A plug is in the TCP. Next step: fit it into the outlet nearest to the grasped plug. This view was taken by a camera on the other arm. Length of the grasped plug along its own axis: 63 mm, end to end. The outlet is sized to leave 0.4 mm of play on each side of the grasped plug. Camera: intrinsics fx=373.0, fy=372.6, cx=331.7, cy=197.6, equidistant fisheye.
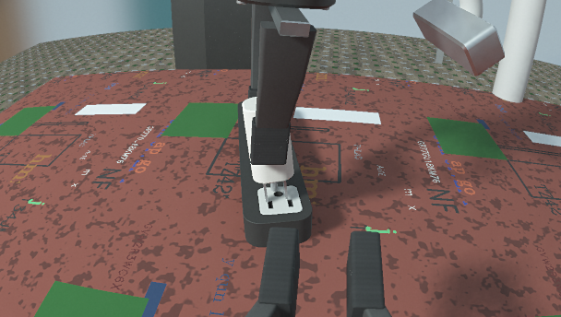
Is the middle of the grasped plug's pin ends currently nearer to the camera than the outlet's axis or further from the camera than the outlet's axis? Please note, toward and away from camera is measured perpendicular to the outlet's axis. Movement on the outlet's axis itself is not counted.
Further
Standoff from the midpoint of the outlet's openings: 0.9 mm

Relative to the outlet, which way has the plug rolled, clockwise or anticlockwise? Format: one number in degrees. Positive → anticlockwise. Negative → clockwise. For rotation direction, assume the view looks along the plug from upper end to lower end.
+1
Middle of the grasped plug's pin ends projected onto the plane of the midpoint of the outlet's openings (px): (275, 195)
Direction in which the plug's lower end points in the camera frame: [0.04, 0.84, 0.54]

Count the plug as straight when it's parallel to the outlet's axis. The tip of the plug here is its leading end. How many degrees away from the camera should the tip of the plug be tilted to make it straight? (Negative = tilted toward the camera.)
5°

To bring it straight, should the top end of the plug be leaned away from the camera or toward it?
Lean it 5 degrees toward the camera.
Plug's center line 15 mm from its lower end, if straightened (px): (275, 175)

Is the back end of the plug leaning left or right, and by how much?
Left, 6°

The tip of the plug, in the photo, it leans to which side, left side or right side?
right
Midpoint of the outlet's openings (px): (279, 199)
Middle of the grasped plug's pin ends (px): (275, 194)
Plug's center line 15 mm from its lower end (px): (272, 174)
